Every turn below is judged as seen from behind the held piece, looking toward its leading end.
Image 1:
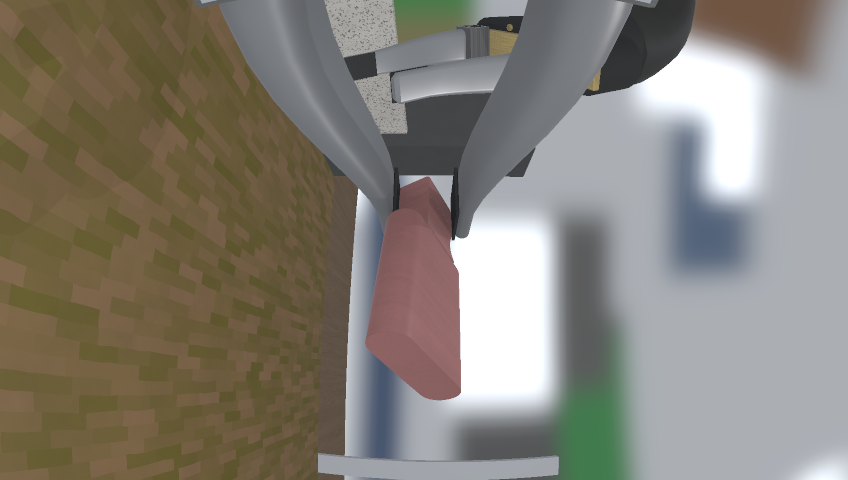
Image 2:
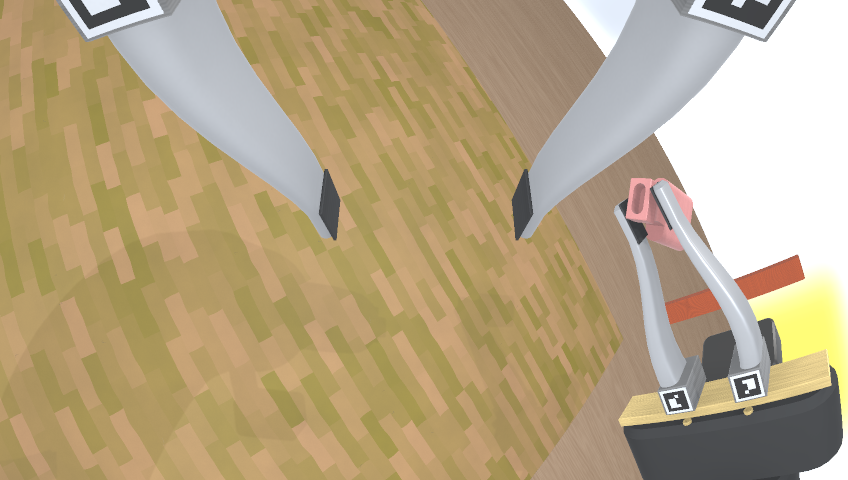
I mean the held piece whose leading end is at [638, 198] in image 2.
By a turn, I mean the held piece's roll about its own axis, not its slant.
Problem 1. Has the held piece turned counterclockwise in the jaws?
Yes
